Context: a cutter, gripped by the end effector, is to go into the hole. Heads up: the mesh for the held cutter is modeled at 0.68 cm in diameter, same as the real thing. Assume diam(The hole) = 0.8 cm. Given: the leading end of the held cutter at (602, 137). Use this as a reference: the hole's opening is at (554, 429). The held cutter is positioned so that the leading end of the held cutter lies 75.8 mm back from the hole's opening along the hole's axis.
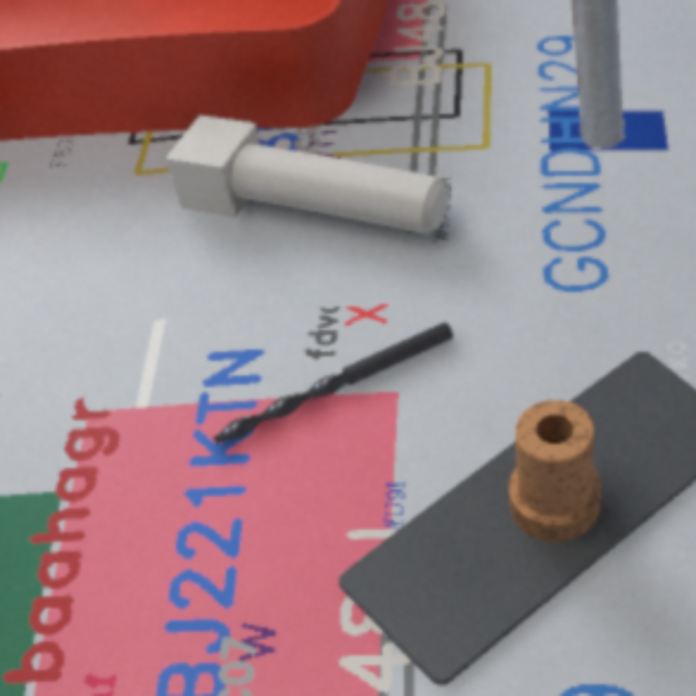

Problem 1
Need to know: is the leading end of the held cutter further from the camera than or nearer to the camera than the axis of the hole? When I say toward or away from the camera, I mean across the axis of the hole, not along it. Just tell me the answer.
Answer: Further

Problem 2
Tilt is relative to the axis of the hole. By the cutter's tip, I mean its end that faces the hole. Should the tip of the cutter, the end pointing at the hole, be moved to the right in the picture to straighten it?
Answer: No
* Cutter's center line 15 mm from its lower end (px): (598, 70)
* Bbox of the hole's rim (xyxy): [535, 414, 573, 444]
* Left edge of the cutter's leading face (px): (586, 138)
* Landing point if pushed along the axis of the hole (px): (592, 416)
